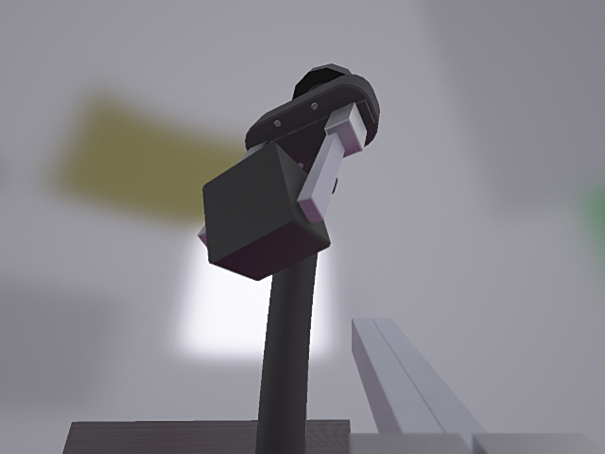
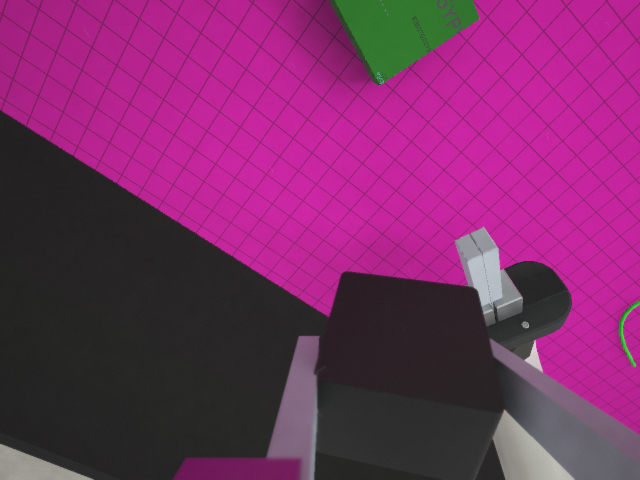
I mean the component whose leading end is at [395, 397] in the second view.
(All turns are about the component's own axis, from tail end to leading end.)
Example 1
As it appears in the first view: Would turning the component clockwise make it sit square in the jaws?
Yes
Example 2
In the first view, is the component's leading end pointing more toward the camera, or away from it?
Toward
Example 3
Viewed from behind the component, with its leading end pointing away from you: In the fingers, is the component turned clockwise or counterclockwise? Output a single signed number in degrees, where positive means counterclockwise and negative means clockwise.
-12
